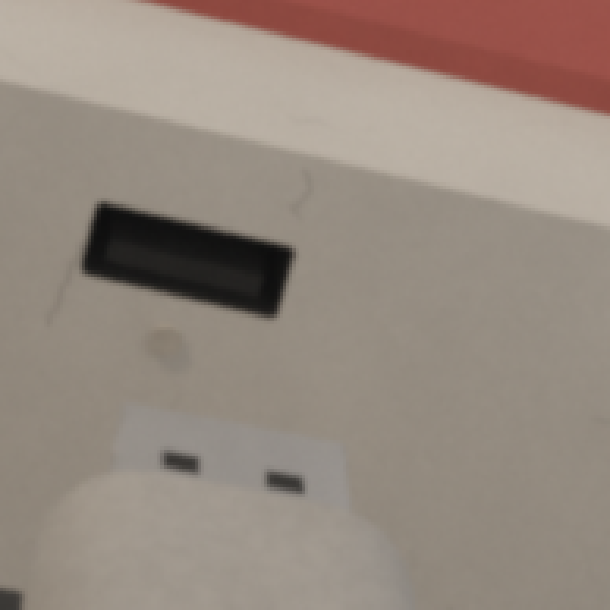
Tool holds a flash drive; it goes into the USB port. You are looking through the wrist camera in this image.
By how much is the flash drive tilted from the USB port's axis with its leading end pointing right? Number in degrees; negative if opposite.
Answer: 1

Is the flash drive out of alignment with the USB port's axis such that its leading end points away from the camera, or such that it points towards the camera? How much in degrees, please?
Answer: away, 3 degrees

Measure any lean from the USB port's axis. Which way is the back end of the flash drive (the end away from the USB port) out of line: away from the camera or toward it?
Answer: Toward it

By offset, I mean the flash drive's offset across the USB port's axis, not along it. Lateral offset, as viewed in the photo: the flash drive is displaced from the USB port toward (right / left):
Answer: Right

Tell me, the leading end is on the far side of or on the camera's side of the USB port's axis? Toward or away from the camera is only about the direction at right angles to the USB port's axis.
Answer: far side

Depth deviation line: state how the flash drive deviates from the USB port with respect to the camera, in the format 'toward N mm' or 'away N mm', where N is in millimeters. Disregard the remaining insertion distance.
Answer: away 3.9 mm

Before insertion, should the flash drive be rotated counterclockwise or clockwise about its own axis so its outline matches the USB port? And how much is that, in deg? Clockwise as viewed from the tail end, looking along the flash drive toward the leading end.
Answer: clockwise, 3 degrees

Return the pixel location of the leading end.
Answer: (226, 459)

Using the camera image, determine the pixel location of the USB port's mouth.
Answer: (187, 260)

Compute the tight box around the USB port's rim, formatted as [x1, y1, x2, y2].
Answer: [77, 199, 297, 320]

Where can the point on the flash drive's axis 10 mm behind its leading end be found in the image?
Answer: (222, 558)

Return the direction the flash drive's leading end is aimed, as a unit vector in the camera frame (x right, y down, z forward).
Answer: [0.02, -0.17, 0.99]

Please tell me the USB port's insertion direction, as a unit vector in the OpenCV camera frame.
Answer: [0.00, -0.22, 0.98]

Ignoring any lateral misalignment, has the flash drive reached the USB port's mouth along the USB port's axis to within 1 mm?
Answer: no

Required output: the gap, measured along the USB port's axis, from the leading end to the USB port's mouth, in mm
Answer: 16.2 mm

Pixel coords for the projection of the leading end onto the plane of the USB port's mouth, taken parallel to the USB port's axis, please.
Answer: (226, 321)
